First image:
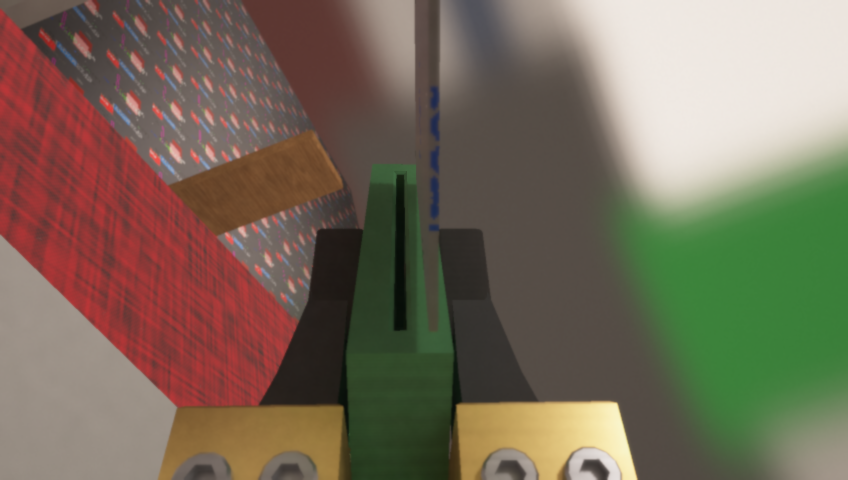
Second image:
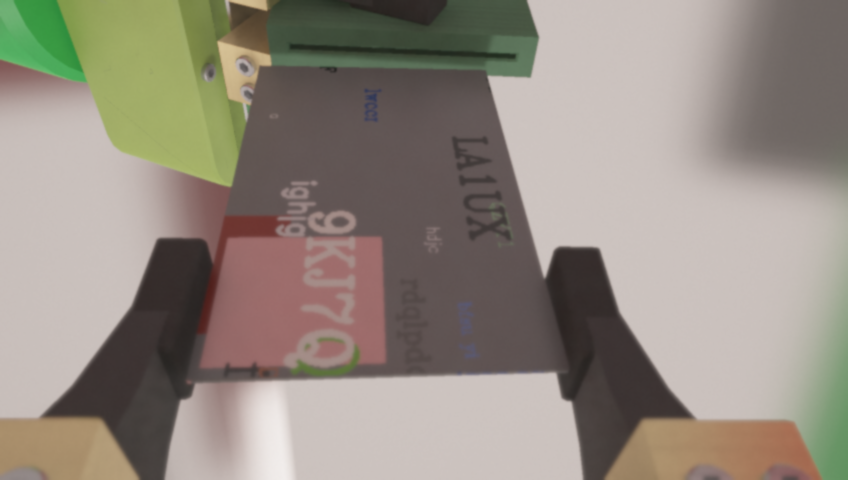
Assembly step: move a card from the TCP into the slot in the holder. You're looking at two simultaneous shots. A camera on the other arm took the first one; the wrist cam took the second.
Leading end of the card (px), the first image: (423, 231)
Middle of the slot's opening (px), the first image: (400, 228)
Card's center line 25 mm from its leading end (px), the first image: (422, 39)
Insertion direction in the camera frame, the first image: [-0.02, 0.91, 0.41]
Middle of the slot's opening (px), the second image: (404, 52)
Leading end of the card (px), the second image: (374, 68)
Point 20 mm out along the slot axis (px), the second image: (404, 98)
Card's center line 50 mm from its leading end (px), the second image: (378, 207)
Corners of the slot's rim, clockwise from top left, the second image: (292, 44), (513, 54), (512, 60), (292, 50)
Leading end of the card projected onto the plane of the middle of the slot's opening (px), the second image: (375, 63)
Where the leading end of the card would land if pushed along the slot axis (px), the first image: (423, 248)
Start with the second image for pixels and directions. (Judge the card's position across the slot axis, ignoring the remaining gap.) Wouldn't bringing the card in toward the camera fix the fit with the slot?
Yes
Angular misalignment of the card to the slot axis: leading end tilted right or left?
Left
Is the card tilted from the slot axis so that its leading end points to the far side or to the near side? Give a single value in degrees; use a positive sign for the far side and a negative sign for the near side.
1
